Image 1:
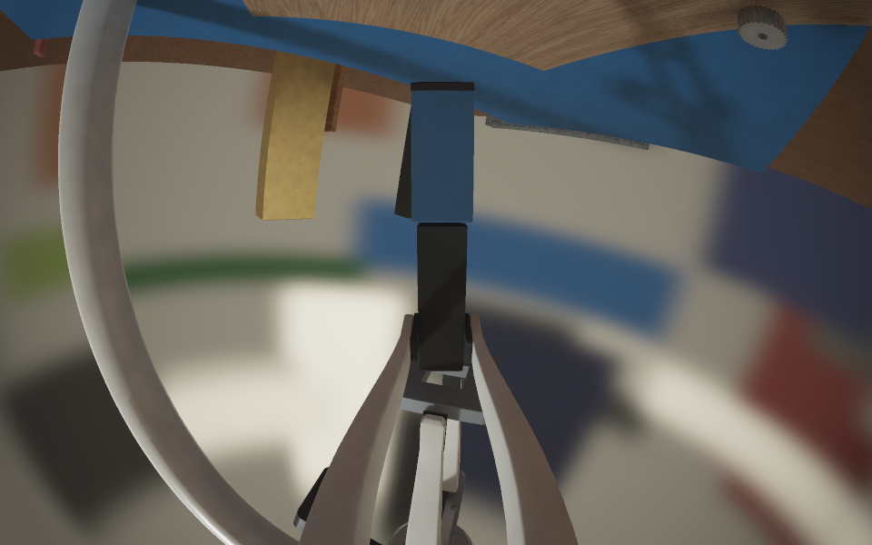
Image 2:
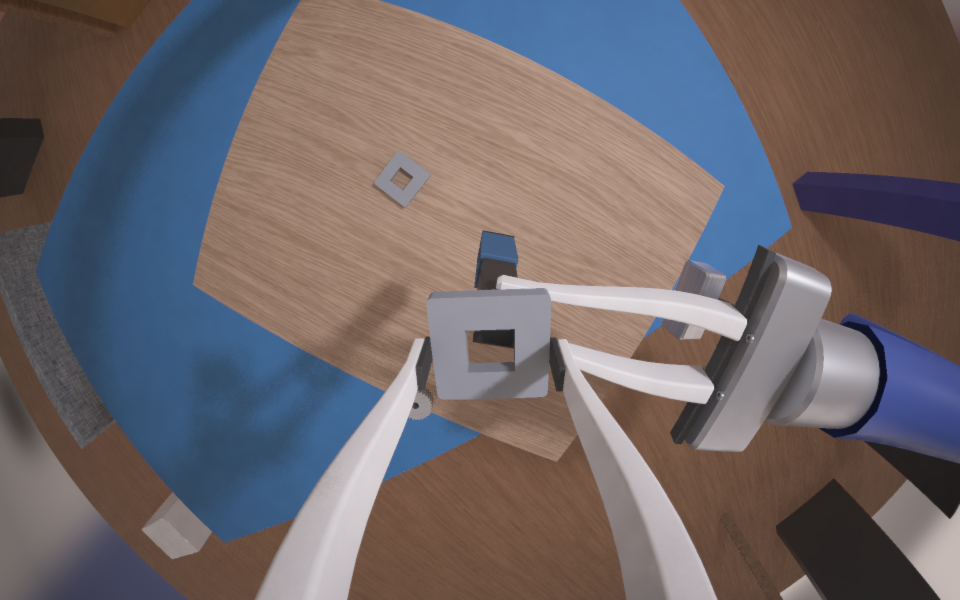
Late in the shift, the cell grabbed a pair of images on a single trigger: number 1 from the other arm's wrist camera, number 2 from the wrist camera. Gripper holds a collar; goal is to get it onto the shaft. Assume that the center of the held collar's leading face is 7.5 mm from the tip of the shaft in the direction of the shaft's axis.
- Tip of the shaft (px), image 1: (441, 362)
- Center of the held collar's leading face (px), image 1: (446, 373)
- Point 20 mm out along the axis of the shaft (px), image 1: (440, 398)
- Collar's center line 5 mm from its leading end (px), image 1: (445, 382)
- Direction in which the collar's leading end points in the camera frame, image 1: [0.05, -0.95, -0.30]
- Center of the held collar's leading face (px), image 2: (490, 342)
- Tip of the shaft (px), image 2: (497, 329)
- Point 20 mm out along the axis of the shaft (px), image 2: (498, 356)
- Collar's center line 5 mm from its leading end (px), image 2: (490, 349)
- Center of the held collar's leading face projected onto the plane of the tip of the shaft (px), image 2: (490, 333)
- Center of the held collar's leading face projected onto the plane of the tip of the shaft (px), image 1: (446, 359)
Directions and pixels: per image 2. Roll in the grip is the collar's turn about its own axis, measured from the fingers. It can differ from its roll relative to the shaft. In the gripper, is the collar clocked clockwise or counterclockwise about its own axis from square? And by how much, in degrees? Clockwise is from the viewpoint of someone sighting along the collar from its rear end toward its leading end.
Counterclockwise, 2°
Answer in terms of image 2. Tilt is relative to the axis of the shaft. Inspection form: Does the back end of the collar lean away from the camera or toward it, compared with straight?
The back end leans 3° toward the camera.
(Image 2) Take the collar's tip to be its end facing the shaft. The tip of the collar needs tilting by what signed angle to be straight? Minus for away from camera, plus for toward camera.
+3°
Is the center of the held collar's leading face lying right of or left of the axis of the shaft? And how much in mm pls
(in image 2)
Left, 2.7 mm
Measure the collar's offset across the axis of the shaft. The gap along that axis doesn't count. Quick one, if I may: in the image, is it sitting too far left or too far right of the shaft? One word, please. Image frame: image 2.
left
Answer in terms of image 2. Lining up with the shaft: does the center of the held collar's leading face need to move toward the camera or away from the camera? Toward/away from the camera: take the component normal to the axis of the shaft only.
Toward
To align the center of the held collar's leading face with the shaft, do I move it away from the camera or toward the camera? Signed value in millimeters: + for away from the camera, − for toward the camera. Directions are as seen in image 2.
-1.8
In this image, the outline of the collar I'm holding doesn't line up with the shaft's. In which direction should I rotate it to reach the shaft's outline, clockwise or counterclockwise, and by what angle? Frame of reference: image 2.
Clockwise, 13°.
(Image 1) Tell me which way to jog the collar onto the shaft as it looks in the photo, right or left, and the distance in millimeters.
Left, 2.2 millimeters
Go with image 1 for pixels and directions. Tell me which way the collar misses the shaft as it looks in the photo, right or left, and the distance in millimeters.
Right, 2.2 millimeters
